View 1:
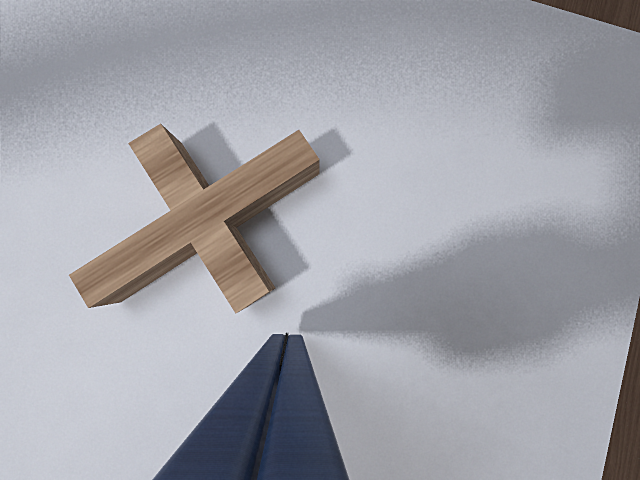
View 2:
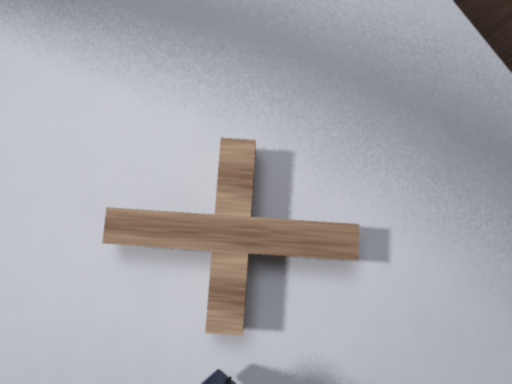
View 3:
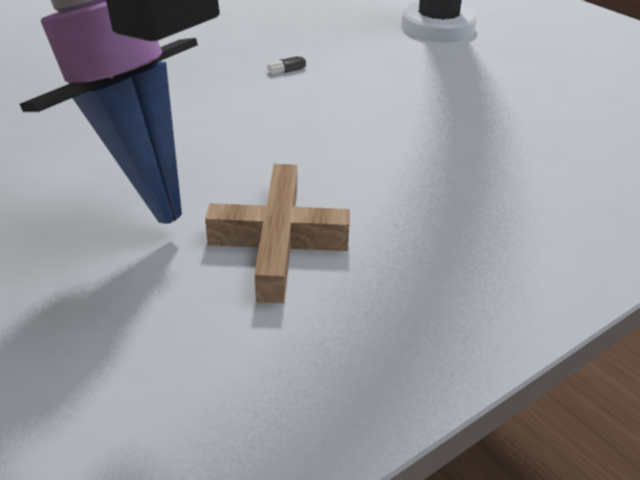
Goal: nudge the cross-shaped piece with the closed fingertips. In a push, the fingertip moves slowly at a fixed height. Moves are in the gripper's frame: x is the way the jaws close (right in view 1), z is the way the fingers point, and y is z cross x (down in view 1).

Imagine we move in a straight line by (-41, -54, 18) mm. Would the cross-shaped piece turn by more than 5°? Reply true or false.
false

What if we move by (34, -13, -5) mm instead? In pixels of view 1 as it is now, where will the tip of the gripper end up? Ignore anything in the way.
(355, 324)

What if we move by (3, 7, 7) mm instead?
(293, 345)

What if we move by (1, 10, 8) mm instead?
(289, 350)
